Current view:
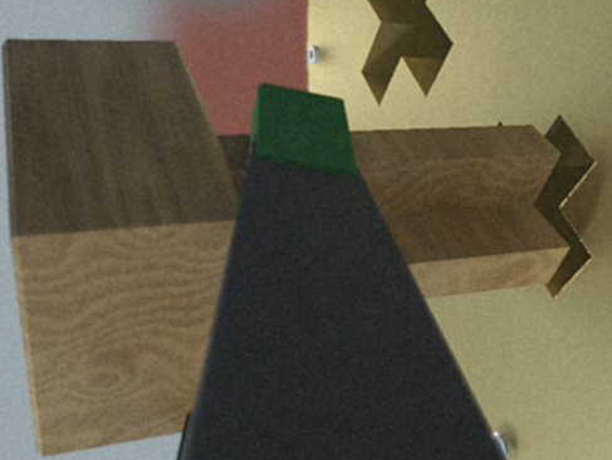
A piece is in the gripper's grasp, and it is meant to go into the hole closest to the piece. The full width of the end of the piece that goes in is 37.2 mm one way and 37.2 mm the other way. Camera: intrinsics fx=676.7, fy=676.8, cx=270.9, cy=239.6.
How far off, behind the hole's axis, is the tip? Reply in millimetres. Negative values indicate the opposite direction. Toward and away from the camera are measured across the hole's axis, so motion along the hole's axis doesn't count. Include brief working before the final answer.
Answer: Tip at x=510, y=207, hole at x=525, y=206
Gap along the axis ≈ 3.5 mm
Pushed straight in, it lands at x=523, y=207
Its miss has a component of 2.4 px away from the viewer
Scale that way ≈ 3.07 px/mm
Offset = 2.4 / 3.07 = 0.8 mm
=> 0.8
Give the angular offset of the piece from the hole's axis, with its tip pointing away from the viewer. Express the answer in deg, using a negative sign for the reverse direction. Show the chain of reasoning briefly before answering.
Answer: Tip at x=510, y=207
50 mm back along its center line: x=304, y=224
If it were straight, that would be at x=305, y=214
The difference has a component of 1.5 px away from the viewer
At about 1.94 px/mm, that's 1.5 / 1.94 = 0.8 mm
Its back end leans asin(0.8 / 50) = 1° that way, so its tip points toward the viewer
=> -1
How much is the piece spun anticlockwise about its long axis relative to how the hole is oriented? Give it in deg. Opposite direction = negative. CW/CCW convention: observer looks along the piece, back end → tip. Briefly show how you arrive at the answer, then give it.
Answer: Across its tip, its midline runs from x=480, y=266 to x=546, y=138
Matched to the hole, that would run from x=475, y=258 to x=552, y=146
So it's rolled about 8° anticlockwise
=> 8
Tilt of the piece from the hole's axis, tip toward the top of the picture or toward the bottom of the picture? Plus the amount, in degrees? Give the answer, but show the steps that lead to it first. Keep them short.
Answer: Tip at x=510, y=207
50 mm back along its center line: x=304, y=224
If it were straight, that would be at x=305, y=214
The difference has a component of 9.4 px toward the bottom of the picture
At about 5.0 px/mm, that's 9.4 / 5.0 = 1.9 mm
Its back end leans asin(1.9 / 50) = 2° that way, so its tip points toward the top of the picture
=> Up, 2°
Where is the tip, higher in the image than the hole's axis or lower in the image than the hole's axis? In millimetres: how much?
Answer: Lower, 0.2 mm
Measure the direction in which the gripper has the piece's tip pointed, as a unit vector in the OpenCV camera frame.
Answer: [0.94, -0.08, 0.32]
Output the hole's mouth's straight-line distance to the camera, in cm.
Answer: 16.3 cm
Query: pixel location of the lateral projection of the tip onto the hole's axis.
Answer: x=512, y=206
